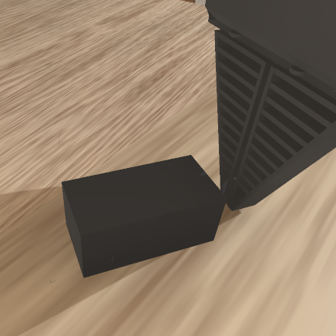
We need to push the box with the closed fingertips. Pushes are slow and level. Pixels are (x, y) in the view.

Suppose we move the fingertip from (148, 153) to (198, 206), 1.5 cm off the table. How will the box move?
It slides, and turns clockwise by about 45° (seen from above).
